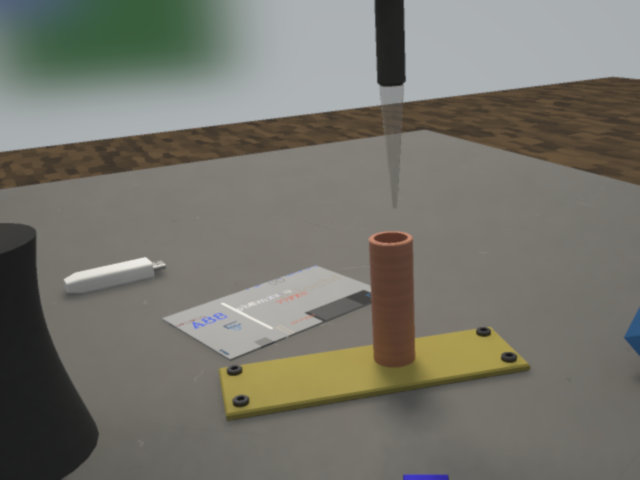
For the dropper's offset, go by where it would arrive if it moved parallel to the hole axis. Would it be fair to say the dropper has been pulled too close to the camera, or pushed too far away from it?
pulled
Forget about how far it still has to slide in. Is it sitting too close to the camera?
Yes
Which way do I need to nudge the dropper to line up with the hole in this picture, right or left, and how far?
Left, 1.8 mm
